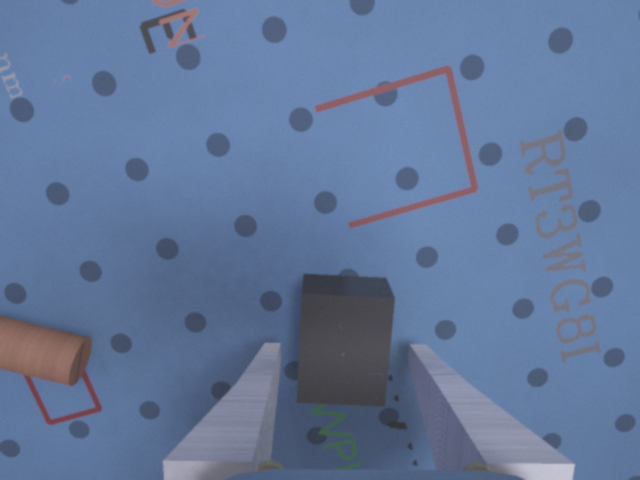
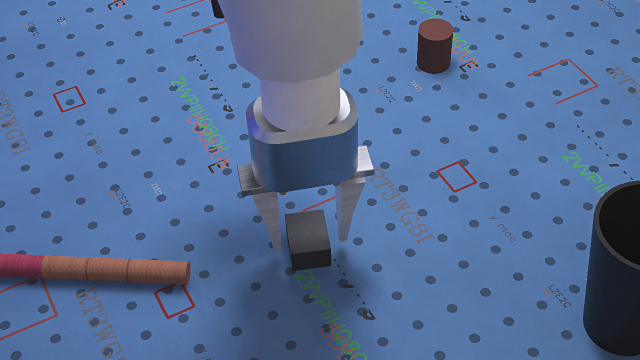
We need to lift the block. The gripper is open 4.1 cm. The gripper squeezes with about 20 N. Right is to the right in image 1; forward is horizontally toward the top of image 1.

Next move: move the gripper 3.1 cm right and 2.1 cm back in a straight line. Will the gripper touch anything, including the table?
Yes
